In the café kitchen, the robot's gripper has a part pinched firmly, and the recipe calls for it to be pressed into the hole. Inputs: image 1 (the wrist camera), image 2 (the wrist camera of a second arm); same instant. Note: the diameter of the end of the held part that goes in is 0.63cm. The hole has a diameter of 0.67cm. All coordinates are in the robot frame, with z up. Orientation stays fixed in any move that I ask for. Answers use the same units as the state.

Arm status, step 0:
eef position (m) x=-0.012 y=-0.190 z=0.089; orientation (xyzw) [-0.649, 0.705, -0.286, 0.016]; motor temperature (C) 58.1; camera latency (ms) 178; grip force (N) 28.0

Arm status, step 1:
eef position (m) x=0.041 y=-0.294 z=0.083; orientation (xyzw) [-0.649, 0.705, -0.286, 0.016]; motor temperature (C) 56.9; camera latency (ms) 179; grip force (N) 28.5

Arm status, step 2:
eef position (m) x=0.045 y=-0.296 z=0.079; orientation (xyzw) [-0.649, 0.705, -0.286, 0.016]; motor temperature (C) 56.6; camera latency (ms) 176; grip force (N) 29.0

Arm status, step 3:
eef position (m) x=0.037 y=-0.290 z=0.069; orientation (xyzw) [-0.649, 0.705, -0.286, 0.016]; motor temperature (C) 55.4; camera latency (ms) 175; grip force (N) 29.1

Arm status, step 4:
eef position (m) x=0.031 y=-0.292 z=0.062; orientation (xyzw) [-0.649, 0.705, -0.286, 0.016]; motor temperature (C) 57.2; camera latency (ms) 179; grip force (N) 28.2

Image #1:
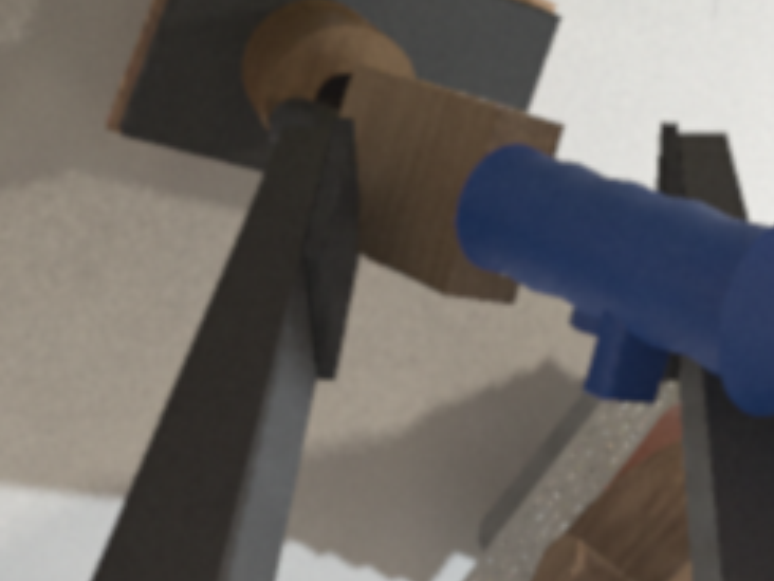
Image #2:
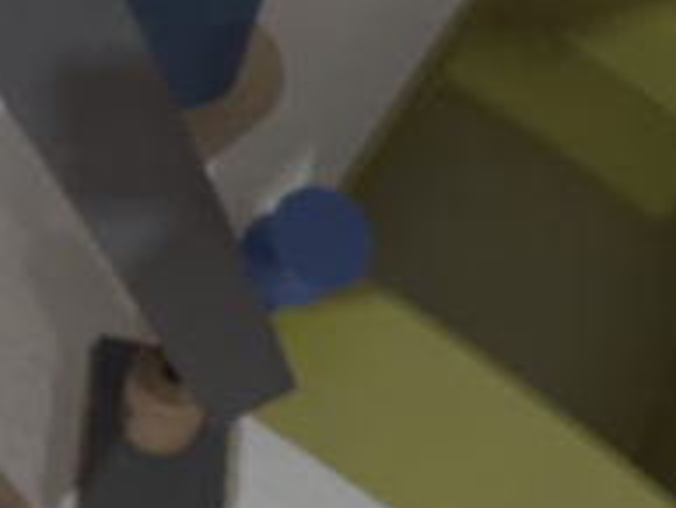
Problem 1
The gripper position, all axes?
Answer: x=0.031 y=-0.292 z=0.062
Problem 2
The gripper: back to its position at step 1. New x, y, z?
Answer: x=0.041 y=-0.294 z=0.083
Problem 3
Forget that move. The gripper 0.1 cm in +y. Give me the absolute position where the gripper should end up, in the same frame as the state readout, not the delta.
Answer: x=0.031 y=-0.291 z=0.062
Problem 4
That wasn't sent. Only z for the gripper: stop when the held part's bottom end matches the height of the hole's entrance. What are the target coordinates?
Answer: x=0.031 y=-0.292 z=0.061
